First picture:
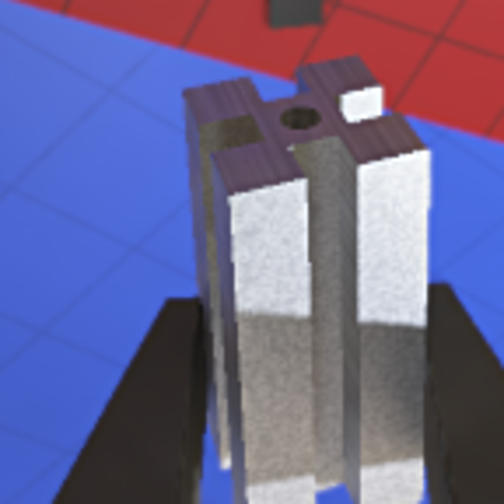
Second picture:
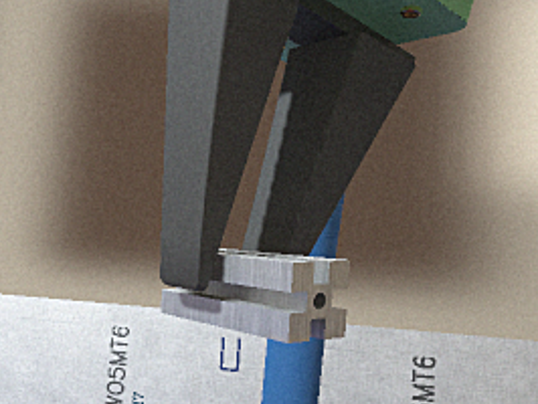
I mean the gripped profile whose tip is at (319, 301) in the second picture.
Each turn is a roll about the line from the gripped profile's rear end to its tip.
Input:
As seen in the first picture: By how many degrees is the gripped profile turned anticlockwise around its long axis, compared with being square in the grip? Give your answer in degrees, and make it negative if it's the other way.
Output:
+17

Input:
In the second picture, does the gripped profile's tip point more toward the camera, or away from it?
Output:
Toward

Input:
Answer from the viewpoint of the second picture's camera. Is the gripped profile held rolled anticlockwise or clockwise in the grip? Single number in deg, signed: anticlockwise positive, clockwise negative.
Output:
+17
